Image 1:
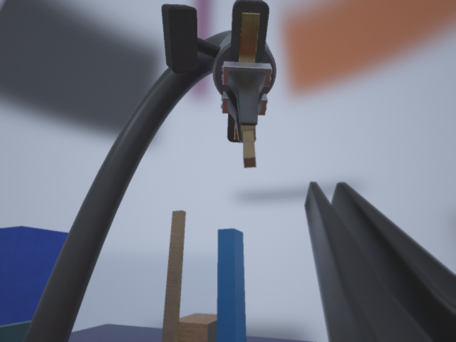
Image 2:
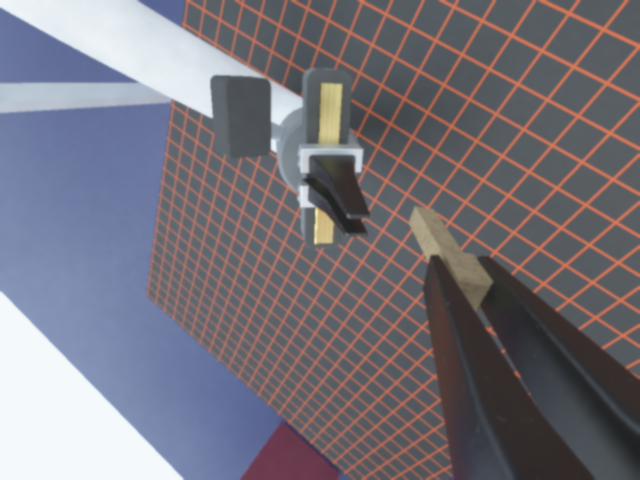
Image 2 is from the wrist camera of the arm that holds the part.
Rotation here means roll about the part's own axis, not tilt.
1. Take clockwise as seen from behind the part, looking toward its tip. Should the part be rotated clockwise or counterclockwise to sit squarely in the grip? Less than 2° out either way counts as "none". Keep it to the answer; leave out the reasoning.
Counterclockwise
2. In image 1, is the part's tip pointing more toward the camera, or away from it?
Toward
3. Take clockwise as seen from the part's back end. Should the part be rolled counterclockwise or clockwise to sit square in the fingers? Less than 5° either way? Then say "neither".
Counterclockwise
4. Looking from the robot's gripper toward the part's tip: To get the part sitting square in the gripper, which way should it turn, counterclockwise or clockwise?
Counterclockwise
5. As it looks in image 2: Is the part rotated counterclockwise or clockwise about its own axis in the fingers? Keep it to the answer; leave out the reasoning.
Clockwise
